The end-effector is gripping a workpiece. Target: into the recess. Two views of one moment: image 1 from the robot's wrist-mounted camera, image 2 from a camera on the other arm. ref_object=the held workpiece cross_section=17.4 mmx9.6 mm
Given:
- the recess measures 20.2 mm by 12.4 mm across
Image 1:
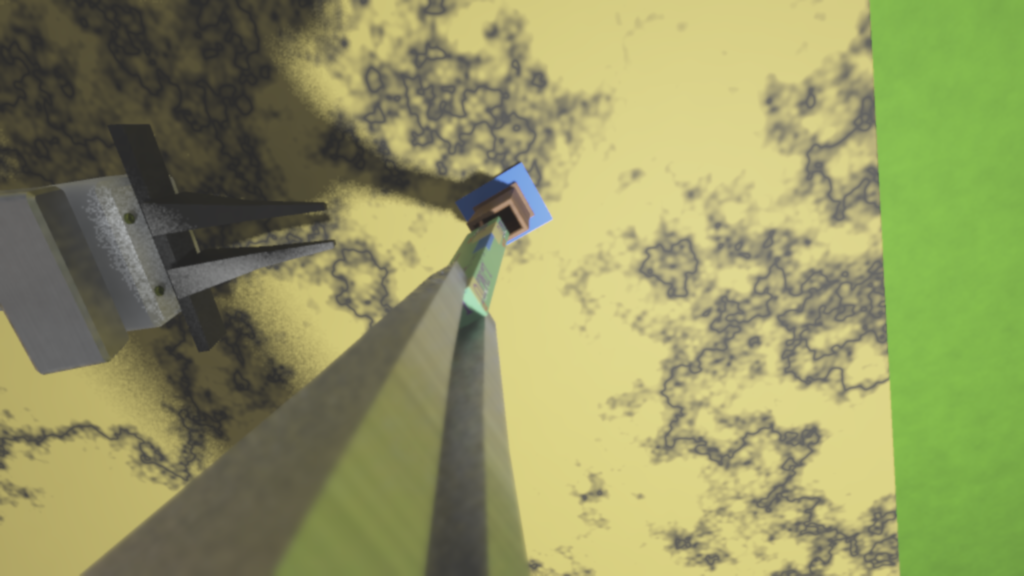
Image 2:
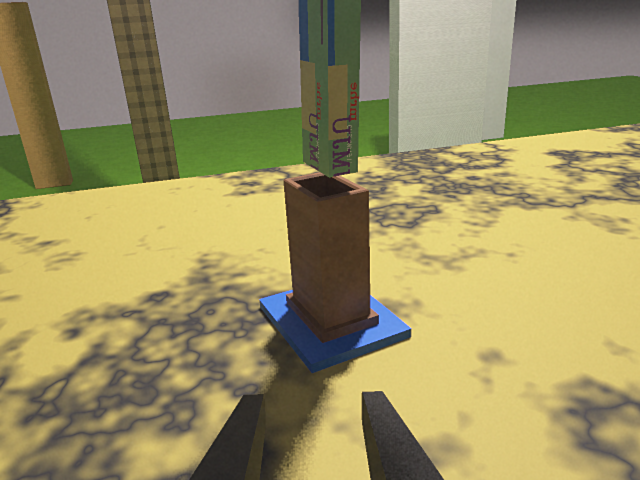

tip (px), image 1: [488, 234]
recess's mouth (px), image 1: [497, 226]
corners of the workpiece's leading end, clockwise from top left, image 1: [467, 234], [498, 216], [509, 233], [477, 251]
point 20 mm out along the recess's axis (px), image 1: [493, 236]
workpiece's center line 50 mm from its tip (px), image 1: [472, 268]
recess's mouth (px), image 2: [324, 183]
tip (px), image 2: [329, 167]
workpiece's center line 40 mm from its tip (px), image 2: [328, 24]
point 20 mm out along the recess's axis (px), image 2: [321, 119]
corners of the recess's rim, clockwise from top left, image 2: [293, 179], [326, 172], [357, 188], [321, 196]
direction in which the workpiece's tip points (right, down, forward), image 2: [0.01, 0.91, 0.42]
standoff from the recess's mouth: 6.5 mm
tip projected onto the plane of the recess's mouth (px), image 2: [330, 187]
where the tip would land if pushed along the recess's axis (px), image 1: [489, 231]
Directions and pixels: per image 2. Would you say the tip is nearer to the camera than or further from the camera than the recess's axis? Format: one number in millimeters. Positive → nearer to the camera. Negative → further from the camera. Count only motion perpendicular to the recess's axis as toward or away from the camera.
+3.9
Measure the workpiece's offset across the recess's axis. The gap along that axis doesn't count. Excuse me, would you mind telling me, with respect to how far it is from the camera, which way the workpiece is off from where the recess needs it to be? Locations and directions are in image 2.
Too near the camera
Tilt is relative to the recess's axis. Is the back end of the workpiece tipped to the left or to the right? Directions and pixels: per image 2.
right
